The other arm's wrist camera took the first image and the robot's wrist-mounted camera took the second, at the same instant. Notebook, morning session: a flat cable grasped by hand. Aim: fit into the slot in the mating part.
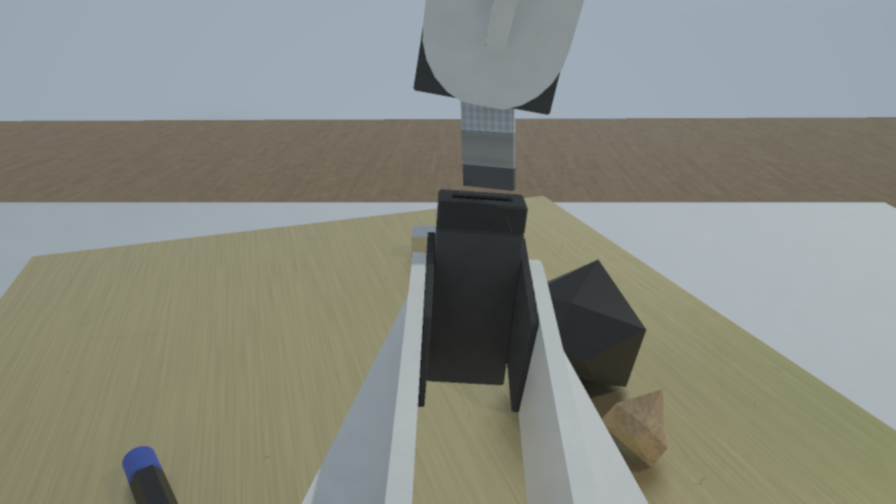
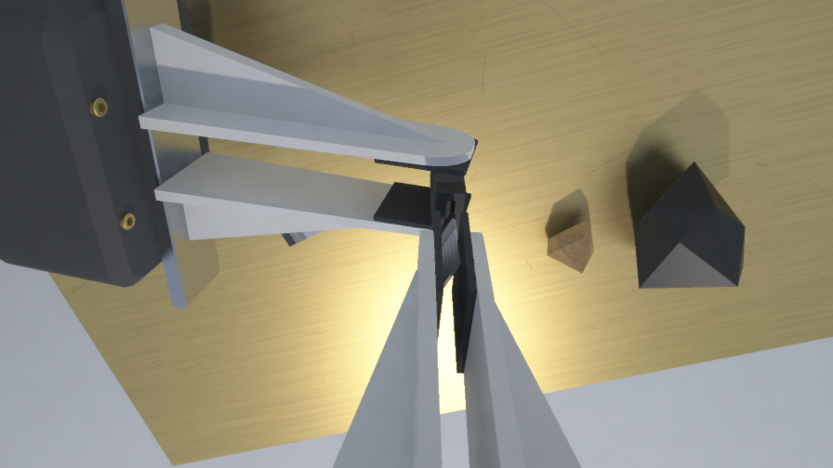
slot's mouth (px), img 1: (482, 197)
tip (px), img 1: (489, 187)
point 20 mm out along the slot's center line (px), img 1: (494, 83)
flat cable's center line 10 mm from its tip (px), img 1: (487, 131)
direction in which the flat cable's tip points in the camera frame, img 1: [0.05, 0.91, 0.42]
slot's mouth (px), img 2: (448, 220)
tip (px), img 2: (443, 228)
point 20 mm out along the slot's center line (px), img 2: (452, 266)
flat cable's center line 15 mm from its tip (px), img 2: (445, 255)
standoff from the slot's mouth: 2.5 mm
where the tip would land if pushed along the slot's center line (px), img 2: (442, 222)
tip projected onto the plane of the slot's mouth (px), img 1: (487, 200)
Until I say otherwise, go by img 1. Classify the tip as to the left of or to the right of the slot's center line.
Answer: right
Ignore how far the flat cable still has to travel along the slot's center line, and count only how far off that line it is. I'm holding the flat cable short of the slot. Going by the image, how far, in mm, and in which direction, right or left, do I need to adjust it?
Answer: 1.0 mm, left
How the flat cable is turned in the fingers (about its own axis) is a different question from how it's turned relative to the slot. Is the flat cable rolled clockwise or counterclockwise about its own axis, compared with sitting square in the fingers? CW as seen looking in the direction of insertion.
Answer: clockwise
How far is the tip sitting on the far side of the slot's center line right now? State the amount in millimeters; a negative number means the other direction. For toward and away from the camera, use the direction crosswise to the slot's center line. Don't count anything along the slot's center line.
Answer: -1.4
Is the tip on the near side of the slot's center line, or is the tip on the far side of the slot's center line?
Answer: near side
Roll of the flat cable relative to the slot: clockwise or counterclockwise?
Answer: clockwise
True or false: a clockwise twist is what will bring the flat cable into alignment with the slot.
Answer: False
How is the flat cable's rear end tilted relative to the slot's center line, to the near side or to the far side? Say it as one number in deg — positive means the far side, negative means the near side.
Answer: -1.0
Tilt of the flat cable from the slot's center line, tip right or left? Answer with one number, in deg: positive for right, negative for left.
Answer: 6.9
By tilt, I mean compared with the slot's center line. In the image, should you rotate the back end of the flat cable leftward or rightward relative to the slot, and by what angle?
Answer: Rightward, 6.9°
